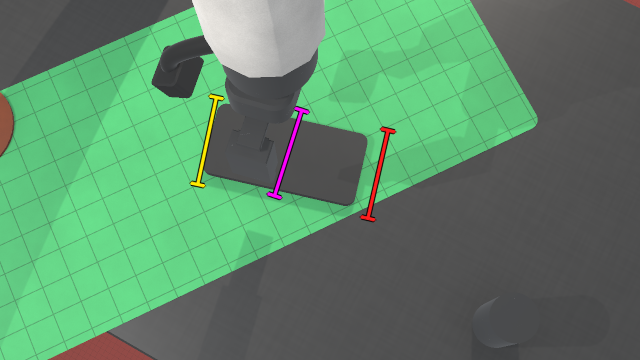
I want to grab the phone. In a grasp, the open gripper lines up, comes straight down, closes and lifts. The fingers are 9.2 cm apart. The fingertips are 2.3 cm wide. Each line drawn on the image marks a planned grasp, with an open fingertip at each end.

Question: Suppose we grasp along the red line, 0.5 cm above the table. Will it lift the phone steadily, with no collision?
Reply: No
